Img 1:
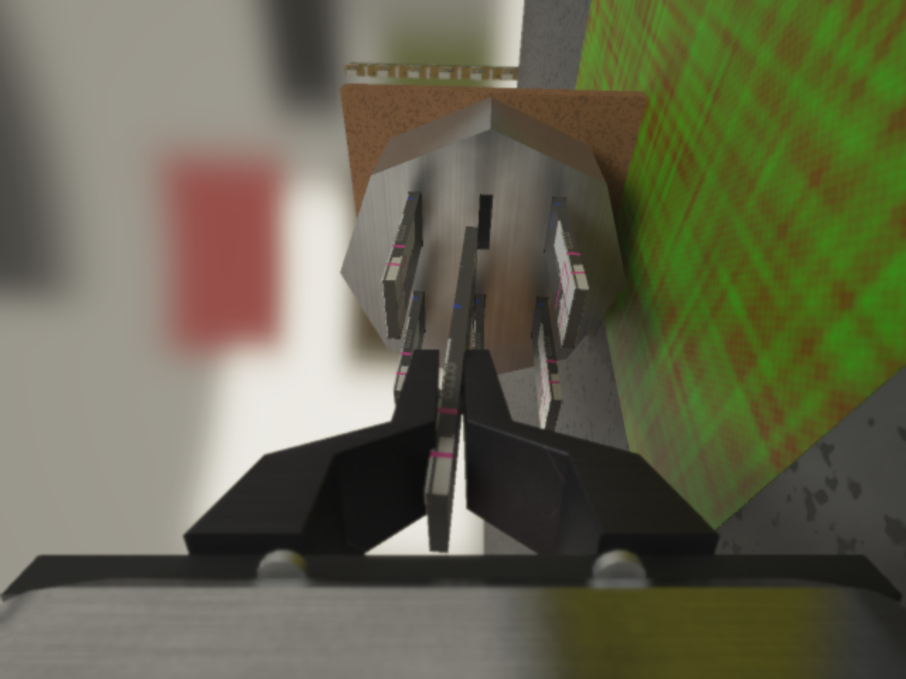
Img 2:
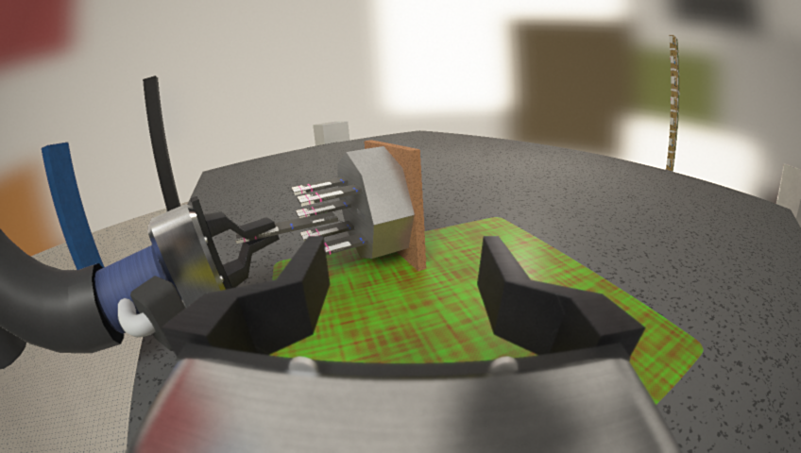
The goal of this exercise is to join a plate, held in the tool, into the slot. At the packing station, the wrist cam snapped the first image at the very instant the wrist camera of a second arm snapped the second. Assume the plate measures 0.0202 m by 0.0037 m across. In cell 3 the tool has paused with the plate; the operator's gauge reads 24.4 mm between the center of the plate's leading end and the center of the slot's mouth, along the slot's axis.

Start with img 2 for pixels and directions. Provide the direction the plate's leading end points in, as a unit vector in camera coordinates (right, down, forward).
[0.89, -0.21, 0.40]

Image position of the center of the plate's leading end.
(335, 216)

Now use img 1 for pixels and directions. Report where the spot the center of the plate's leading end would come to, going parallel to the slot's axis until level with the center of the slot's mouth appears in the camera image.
(473, 220)

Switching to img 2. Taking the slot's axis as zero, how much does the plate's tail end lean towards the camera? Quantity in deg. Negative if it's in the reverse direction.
0

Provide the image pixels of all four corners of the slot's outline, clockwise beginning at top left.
(357, 208), (364, 215), (365, 219), (357, 213)

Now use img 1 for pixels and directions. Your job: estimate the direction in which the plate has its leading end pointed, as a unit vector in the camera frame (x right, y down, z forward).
[0.10, -0.65, 0.76]

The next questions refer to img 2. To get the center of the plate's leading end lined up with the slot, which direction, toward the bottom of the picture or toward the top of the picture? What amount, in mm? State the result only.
3 mm down

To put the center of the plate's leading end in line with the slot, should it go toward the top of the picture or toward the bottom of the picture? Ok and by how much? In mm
3 mm down

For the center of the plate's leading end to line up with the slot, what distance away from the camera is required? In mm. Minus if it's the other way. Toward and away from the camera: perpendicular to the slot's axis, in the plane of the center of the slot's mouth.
2

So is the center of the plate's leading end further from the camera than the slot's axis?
No

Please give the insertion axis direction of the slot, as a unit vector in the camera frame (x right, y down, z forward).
[0.89, -0.23, 0.39]

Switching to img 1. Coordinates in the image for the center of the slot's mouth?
(484, 223)

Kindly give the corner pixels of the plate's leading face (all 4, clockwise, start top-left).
(465, 226), (478, 226), (475, 283), (464, 282)

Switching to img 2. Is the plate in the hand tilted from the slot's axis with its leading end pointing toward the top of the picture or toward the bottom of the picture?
Down

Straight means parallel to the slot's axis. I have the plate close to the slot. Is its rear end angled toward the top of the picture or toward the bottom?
Top

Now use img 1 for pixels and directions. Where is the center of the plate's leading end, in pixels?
(471, 255)

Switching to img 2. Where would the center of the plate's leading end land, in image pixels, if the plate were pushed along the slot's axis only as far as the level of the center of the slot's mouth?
(360, 210)

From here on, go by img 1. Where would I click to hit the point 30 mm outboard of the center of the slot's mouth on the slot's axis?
(483, 268)

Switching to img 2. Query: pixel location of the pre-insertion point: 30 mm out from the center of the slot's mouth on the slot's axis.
(329, 221)

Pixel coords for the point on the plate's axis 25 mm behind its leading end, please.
(307, 222)

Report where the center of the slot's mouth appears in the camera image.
(361, 214)

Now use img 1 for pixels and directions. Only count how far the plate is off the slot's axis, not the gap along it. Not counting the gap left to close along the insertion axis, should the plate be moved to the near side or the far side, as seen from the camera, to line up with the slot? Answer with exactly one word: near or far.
far

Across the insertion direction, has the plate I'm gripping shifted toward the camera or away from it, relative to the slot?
It has shifted toward the camera.

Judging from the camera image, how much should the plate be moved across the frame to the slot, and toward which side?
4 mm toward the right
